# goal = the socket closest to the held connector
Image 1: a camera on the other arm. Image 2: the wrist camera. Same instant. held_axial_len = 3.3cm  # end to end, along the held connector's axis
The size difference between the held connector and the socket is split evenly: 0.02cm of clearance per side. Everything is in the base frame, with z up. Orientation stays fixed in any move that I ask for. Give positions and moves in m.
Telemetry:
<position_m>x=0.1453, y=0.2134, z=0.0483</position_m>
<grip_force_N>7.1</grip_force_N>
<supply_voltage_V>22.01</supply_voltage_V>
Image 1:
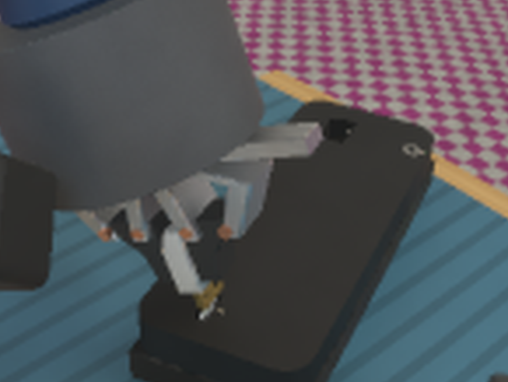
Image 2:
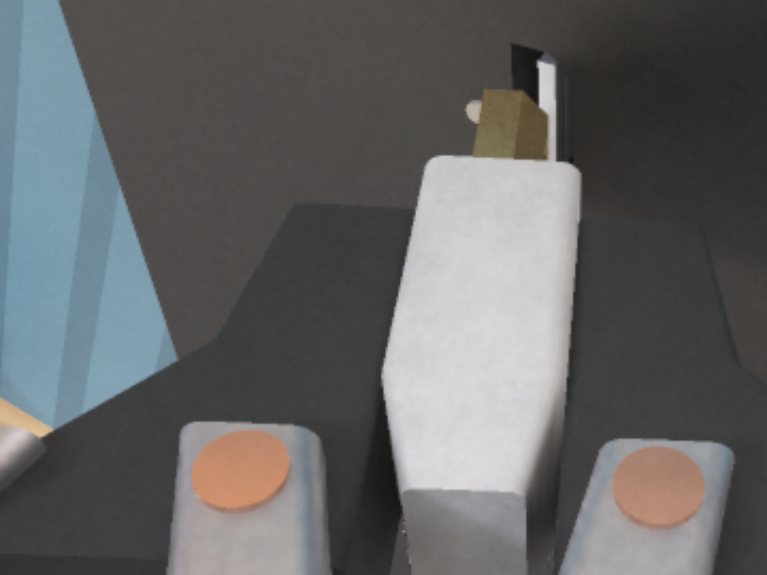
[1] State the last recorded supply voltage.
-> 22.01 V

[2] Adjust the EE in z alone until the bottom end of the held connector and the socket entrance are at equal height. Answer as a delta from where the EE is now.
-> x=0.0000, y=0.0000, z=-0.0034

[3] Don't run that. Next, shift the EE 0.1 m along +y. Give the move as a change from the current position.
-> x=0.0000, y=0.1000, z=0.0000
